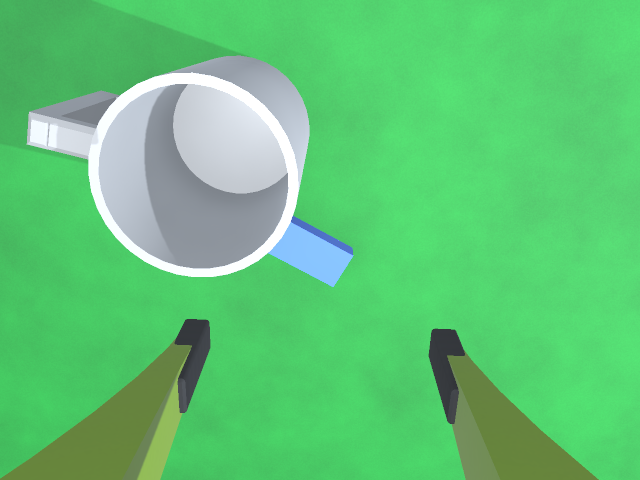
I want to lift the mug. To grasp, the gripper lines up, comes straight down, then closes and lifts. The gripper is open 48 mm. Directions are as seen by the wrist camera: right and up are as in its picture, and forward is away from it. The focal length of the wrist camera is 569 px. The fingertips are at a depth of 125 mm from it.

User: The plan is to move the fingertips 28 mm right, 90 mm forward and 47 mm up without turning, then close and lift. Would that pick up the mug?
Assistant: No.
